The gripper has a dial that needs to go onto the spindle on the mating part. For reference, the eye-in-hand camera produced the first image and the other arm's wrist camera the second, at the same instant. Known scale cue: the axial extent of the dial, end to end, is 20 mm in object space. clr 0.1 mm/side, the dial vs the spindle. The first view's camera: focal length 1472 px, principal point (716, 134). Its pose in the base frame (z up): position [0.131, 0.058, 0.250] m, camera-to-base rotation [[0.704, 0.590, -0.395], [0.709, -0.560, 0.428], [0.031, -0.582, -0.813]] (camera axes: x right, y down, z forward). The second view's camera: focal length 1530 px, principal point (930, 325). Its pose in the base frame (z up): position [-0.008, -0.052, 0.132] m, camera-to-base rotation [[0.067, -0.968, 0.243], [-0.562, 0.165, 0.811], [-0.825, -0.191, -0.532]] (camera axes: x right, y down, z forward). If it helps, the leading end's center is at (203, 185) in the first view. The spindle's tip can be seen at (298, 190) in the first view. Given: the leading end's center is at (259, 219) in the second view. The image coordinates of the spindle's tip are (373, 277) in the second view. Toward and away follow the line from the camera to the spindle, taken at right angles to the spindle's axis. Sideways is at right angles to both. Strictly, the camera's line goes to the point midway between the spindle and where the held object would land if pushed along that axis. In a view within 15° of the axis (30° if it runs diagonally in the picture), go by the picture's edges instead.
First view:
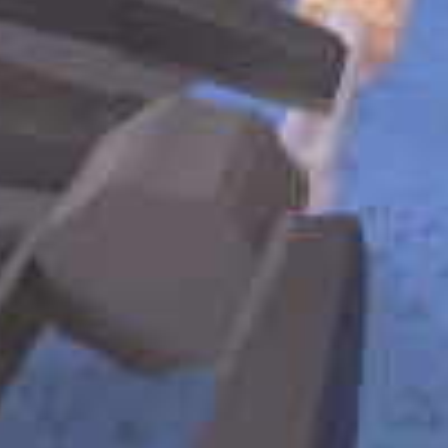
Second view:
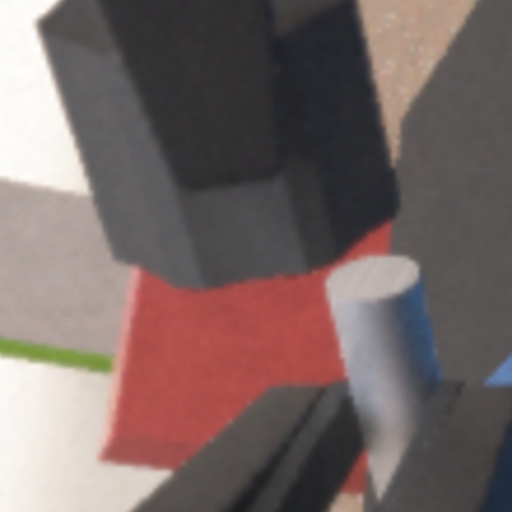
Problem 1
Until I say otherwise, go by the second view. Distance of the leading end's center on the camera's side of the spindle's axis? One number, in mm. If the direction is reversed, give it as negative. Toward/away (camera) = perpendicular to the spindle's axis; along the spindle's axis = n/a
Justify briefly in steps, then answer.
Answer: The second view: leading end at (259, 219), spindle at (373, 277)
The first view: leading end at (203, 185), spindle at (298, 190)
Let g be the gap along the axis, d the offset away from the second view's camera, and s the offset to the right in the second view
s ≈ -8.1 mm
In the second view it looks 6.6 mm out along the axis: 0.88 g + 0.47 d + 0.01 s = 6.6
In the first view it looks -10.0 mm across the axis (right is positive): 0.91 d + 0.41 s = -10.0
Solving: g = 11.5 mm, d = -7.3 mm
=> 7.3
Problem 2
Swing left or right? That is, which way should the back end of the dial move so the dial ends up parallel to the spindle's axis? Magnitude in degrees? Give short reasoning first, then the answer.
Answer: Leading end at (259, 219)
10 mm back along its center line: (230, 113)
If it were straight, that would be at (231, 111)
The difference has a component of 0.9 px left
At about 13.25 px/mm, that's 0.9 / 13.25 = 0.1 mm
Its back end leans asin(0.1 / 10) = 1° that way, so its leading end points right
=> right, 1°
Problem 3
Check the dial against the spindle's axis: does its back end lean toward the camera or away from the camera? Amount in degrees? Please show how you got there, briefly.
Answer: If it were straight, the dial would be seen about 64° from end-on
It's seen about 63° from end-on
Its back end leans 64 - 63 = 1° toward the camera, so its leading end points away from the camera
=> toward, 1°
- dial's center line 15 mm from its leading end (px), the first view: (168, 257)
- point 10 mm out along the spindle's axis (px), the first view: (285, 233)
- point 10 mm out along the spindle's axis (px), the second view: (352, 182)
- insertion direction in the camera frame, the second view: [0.00, 0.85, 0.53]
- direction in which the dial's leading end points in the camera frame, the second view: [-0.01, 0.83, 0.55]
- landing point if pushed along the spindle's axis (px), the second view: (289, 334)
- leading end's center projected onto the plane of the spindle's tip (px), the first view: (223, 136)
